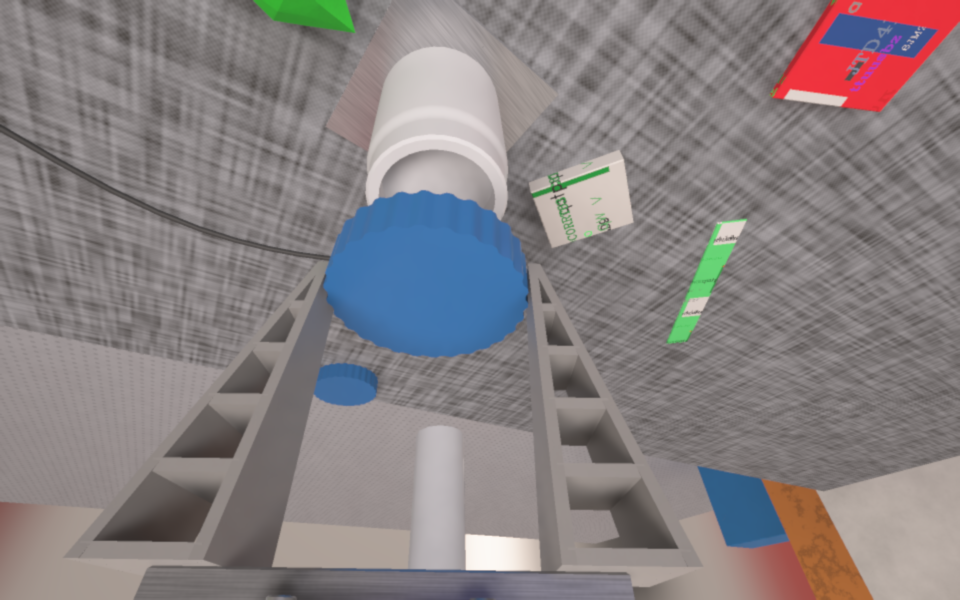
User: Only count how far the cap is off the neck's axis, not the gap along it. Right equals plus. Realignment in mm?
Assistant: 1.3 mm

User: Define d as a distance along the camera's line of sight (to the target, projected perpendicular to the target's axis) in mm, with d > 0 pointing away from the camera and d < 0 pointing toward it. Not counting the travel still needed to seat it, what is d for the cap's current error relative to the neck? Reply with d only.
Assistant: -2.3

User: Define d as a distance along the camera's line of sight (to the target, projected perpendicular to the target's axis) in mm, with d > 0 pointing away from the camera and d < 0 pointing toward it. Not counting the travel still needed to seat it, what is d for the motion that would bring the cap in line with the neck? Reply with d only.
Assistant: 2.3

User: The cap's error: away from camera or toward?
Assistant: Toward the camera.

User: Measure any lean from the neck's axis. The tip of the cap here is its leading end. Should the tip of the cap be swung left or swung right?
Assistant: It should be swung left.

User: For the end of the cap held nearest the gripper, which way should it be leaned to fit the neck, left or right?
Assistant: right

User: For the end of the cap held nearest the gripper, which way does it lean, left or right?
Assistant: left
